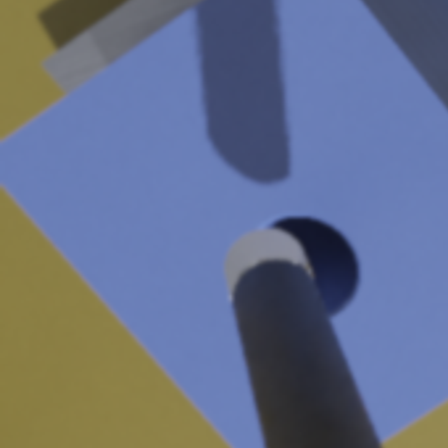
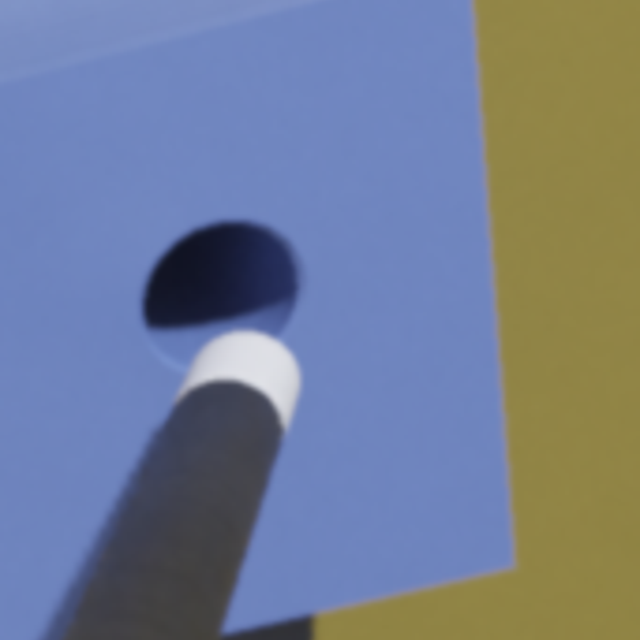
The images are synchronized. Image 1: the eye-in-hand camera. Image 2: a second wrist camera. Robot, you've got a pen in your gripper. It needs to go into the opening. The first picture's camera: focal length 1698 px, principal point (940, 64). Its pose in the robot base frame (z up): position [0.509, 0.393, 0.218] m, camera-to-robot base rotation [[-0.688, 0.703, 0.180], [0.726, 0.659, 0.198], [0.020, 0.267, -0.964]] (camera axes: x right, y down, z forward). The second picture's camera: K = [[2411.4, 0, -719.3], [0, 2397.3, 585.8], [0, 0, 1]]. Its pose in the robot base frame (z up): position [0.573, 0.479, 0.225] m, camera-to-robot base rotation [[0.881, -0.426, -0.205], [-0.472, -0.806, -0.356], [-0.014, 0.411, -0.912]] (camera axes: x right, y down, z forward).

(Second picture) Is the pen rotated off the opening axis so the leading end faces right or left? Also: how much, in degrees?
right, 25°
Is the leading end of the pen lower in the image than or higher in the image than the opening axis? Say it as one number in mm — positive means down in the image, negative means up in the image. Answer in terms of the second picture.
4.0
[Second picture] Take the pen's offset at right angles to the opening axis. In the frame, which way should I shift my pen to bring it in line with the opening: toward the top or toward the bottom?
top
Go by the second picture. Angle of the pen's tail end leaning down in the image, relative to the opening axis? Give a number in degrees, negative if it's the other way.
-2
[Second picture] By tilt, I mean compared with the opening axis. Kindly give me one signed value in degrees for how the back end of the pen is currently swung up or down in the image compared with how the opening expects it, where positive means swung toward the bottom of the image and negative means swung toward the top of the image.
-2°
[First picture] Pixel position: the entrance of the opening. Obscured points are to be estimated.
(301, 268)
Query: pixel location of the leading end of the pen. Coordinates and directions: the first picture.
(264, 263)
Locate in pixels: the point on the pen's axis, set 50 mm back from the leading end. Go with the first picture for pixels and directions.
(312, 414)
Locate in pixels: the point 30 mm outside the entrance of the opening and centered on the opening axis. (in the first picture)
(195, 387)
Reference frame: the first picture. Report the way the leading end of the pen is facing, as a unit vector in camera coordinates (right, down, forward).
[-0.43, -0.14, 0.89]
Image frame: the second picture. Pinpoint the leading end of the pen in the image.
(244, 379)
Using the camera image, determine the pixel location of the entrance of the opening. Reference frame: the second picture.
(222, 299)
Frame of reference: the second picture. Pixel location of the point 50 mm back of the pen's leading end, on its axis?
(159, 595)
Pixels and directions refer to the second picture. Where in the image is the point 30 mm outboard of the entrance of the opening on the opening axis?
(371, 429)
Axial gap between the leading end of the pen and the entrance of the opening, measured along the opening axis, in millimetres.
8.1 mm
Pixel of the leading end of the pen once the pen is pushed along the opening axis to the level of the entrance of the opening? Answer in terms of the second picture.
(209, 346)
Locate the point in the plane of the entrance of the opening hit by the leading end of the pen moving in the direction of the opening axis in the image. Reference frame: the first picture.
(290, 235)
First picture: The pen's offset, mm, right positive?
-0.9 mm
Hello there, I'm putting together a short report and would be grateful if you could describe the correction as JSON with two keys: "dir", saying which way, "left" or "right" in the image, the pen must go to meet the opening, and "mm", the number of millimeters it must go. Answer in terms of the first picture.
{"dir": "right", "mm": 0.9}
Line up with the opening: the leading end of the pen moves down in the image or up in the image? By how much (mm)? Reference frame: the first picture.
down, 4.0 mm
